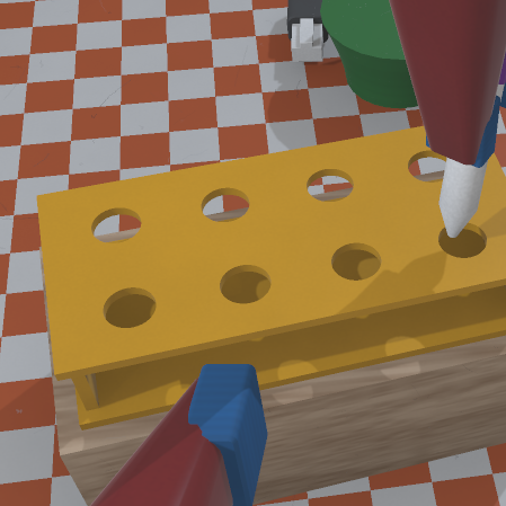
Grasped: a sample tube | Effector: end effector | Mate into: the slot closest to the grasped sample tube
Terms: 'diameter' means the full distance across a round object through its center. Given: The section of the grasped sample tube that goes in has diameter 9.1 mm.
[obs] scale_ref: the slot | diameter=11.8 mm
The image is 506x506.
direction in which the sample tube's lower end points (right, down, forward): [-0.14, 0.74, 0.66]
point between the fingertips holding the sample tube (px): (482, 122)
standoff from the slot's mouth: 3.3 mm
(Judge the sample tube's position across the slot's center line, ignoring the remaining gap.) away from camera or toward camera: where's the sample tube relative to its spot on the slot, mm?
toward camera, 1.9 mm
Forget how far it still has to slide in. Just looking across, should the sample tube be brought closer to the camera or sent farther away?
farther away
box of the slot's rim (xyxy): [438, 222, 486, 257]
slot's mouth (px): (462, 239)
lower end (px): (452, 235)
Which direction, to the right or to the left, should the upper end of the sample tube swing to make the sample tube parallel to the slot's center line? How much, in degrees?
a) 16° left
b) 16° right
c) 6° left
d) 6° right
c
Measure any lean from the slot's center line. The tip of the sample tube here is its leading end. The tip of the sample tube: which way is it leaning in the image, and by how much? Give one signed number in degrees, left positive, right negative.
6°
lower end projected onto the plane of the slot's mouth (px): (451, 244)
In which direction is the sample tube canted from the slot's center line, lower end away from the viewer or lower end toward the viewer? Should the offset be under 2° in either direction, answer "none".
toward
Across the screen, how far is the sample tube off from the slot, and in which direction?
2.5 mm to the left
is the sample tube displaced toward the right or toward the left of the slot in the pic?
toward the left
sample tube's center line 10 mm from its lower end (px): (459, 198)
